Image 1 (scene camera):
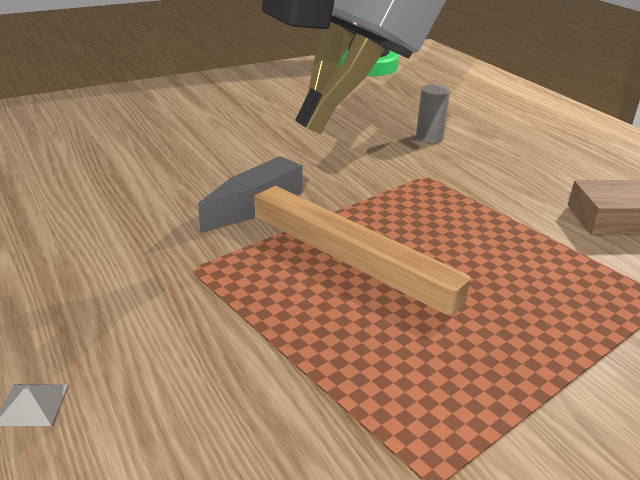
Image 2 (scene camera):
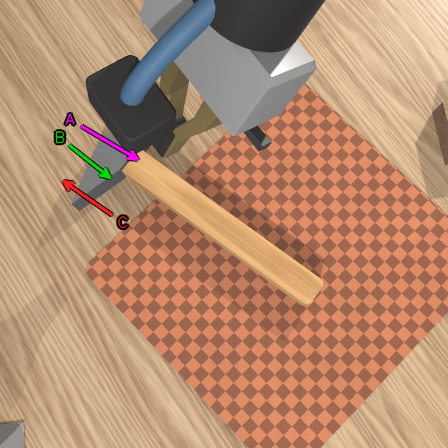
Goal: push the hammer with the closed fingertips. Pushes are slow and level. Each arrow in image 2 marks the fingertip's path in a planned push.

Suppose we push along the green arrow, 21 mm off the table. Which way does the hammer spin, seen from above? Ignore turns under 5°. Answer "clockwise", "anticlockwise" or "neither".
anticlockwise
